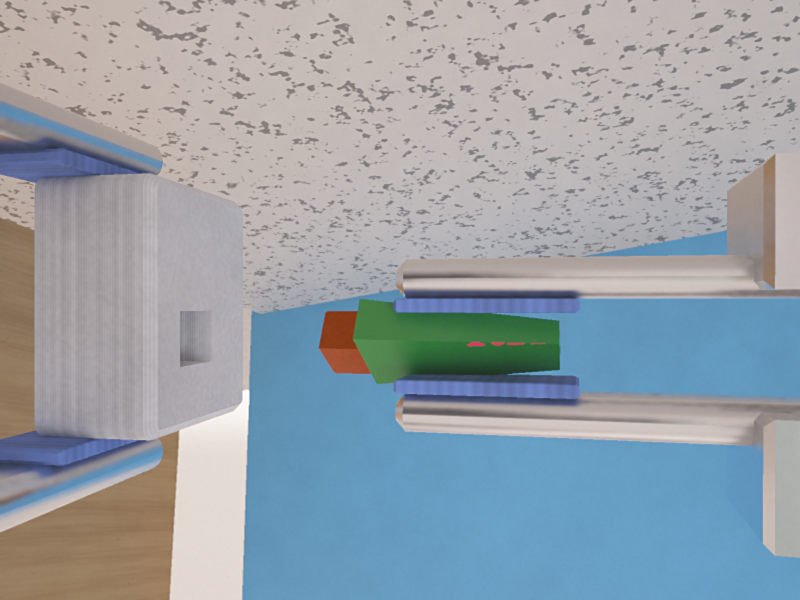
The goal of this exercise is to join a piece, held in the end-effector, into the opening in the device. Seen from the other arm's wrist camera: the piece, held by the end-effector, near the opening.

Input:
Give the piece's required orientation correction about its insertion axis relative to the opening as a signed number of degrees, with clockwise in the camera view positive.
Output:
-30°
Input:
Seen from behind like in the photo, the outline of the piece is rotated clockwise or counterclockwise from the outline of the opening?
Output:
clockwise
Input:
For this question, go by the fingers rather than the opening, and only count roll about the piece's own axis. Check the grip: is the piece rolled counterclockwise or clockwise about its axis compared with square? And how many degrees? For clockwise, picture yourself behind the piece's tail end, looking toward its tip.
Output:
30° clockwise
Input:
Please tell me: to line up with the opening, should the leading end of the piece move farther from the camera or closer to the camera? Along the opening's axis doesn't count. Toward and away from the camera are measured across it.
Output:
Closer
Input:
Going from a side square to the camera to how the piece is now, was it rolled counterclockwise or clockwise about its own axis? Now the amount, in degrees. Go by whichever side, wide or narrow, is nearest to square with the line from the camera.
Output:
27° clockwise
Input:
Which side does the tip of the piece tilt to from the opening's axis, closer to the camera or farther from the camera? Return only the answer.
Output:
Farther
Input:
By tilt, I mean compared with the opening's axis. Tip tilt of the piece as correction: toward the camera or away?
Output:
As correction, the tip should be tilted 2° toward the camera.
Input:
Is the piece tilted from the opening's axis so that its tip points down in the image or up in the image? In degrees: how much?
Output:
0°
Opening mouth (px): (196, 337)
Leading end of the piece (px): (329, 342)
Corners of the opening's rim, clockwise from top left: (180, 311), (211, 310), (211, 361), (180, 366)
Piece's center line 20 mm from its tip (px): (464, 344)
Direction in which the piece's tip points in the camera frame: [-0.97, 0.00, 0.23]
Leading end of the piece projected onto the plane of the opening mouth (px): (232, 341)
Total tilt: 2°
